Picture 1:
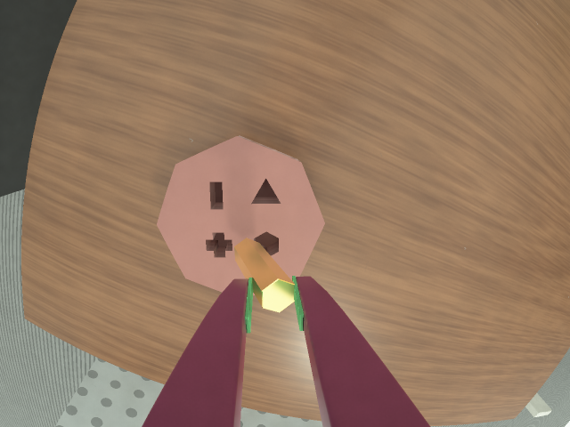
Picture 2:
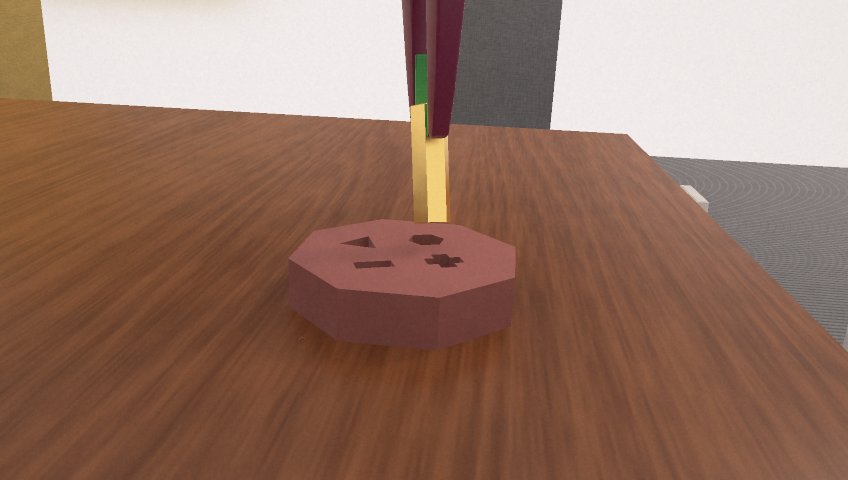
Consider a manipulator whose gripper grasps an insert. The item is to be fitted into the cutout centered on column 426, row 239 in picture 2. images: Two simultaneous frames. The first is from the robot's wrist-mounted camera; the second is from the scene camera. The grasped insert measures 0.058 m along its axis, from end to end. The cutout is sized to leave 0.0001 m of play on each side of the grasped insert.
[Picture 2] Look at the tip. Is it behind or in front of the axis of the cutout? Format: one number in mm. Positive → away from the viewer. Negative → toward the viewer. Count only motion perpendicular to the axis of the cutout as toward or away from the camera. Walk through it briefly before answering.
Picture 2: tip at [432, 223], cutout at [426, 239]
Picture 1: tip at [247, 251], cutout at [266, 245]
Let g be the gap along the axis, d the offset away from picture 2's camera, and s the offset to the right in picture 2
s ≈ 2.8 mm
In picture 2 it looks 8.3 mm out along the axis: 0.95 g + 0.31 d = 8.3
In picture 1 it looks -12.2 mm across the axis (right is positive): 0.96 d - 0.28 s = -12.2
Solving: g = 12.6 mm, d = -11.9 mm
Final answer: -11.9

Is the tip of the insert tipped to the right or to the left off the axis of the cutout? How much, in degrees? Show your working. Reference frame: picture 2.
Tip at [432, 223]
30 mm back along its center line: [430, 162]
If it were straight, that would be at [435, 163]
The difference has a component of 4.8 px to the left
At about 2.05 px/mm, that's 4.8 / 2.05 = 2.3 mm
Its tail end leans asin(2.3 / 30) = 4° that way, so its tip points to the right
Final answer: 4° right

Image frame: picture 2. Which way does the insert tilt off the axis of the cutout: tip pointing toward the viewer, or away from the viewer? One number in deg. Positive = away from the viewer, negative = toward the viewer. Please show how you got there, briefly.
If it were straight, the insert would be seen about 73° from end-on
It's seen about 90° from end-on
Its tail end leans 90 - 73 = 17° away from the viewer, so its tip points toward the viewer
Final answer: -17

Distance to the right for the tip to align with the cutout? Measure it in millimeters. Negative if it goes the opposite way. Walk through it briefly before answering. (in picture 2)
Tip at [432, 223], cutout at [426, 239]
Gap along the axis ≈ 12.7 mm
Pushed straight in, it lands at [431, 247]
Its miss has a component of 5.4 px to the right
Scale that way ≈ 1.97 px/mm
Offset = 5.4 / 1.97 = 2.7 mm
Final answer: -2.7

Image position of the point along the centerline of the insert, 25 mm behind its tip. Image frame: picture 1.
[258, 267]

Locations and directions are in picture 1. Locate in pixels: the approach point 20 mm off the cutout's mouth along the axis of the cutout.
[266, 256]

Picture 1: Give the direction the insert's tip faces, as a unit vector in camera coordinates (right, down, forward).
[-0.36, -0.25, 0.90]

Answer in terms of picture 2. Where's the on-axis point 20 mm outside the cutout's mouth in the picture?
[427, 202]

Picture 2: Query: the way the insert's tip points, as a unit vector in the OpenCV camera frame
[0.03, 1.00, 0.02]

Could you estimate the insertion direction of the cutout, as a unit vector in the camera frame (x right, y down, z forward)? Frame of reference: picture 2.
[-0.04, 0.95, 0.31]

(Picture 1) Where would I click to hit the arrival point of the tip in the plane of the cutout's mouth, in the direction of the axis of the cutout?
[248, 244]
